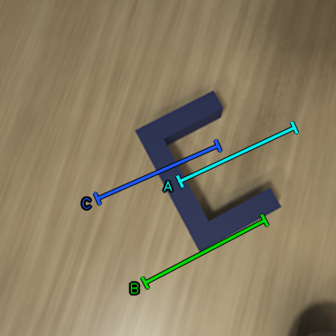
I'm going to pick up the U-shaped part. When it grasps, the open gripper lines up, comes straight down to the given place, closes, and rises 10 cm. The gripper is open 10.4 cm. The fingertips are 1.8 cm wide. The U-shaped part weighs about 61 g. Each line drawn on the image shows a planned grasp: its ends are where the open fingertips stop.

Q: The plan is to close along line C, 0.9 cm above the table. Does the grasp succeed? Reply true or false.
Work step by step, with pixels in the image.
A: Open fingertips: (97, 198) and (218, 145)
Way in: clear.
The fingers overlap it by 1.1 cm from their tips.
Width at the pads: 1.8 cm
Once gripped, the pads press on it head-on.
Weight: about 61 g
Center of mass: (196, 175), 2.4 cm horizontally from the middle of where it's gripped
The pads can hold that.
Answer: true
